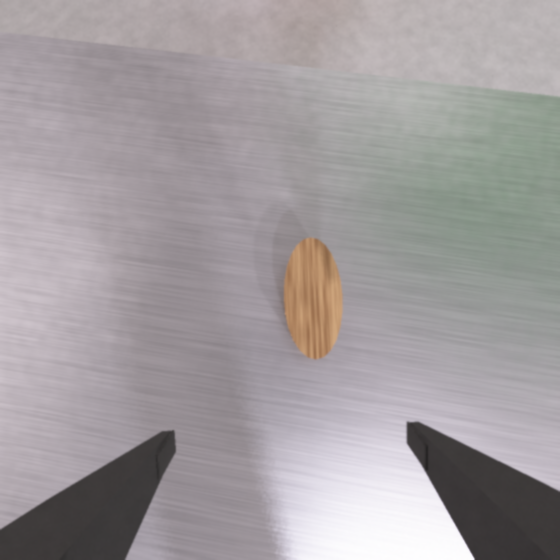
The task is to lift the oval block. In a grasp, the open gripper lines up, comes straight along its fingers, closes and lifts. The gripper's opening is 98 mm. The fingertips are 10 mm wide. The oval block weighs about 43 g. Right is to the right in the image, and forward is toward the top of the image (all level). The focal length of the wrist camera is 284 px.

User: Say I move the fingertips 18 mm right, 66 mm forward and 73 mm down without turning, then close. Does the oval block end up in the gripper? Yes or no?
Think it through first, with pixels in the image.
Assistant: Open fingertips: [245, 303] and [381, 298]
Their height above the table: 17 mm
Way in: clear.
The fingers overlap it by 12 mm from their tips.
Width at the pads: 39 mm
Once gripped, the pads press on it head-on.
Weight: about 43 g
Center of mass: [311, 298]
The pads can hold that.
Answer: Yes
